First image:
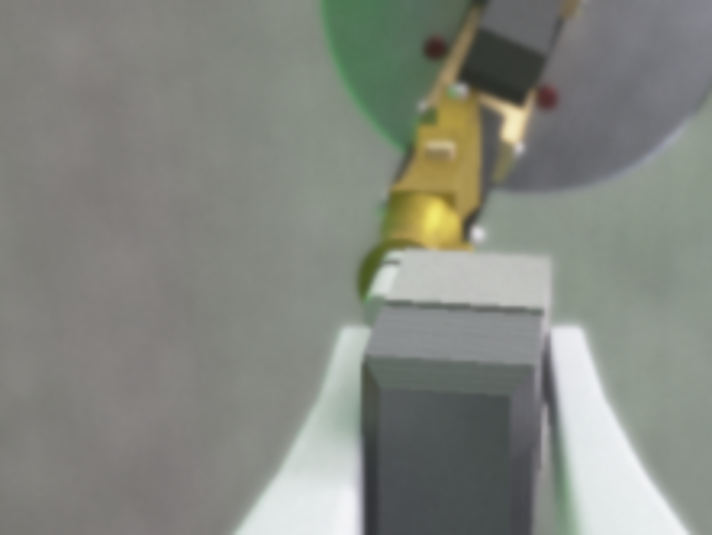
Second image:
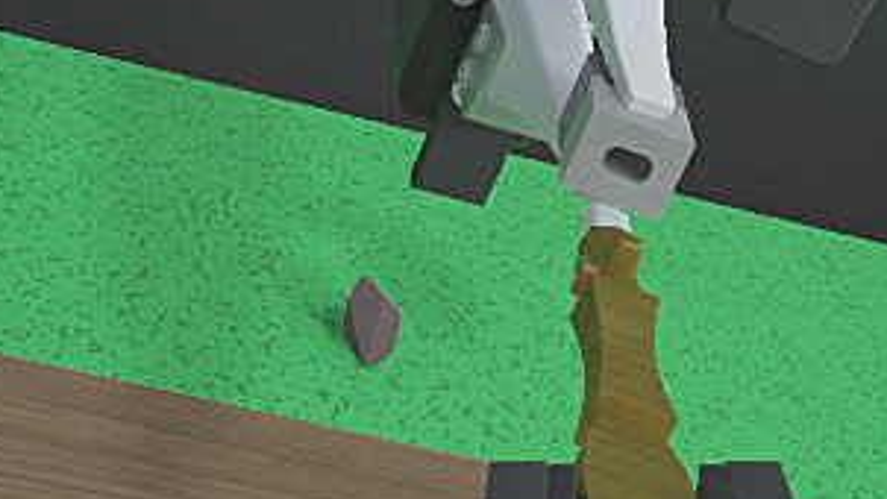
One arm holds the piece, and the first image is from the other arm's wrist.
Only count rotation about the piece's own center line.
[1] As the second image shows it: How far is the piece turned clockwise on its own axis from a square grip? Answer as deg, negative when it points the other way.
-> 22
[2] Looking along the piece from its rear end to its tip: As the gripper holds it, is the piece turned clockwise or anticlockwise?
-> Clockwise
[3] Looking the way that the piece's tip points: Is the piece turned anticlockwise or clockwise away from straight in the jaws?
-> Clockwise
